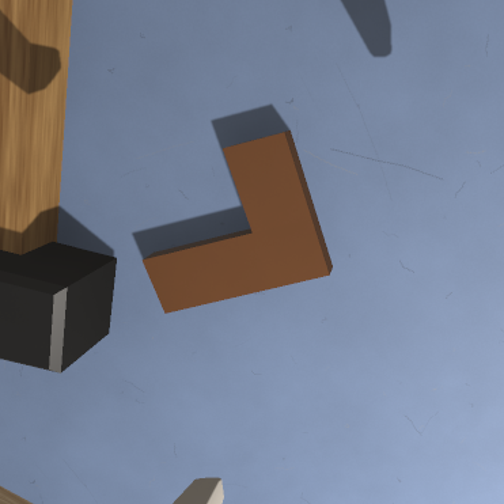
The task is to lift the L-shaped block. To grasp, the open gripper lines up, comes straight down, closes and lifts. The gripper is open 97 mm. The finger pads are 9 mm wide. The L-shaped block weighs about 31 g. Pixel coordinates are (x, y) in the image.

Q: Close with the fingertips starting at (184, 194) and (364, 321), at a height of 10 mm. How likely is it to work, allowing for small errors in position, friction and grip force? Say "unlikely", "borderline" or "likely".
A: borderline
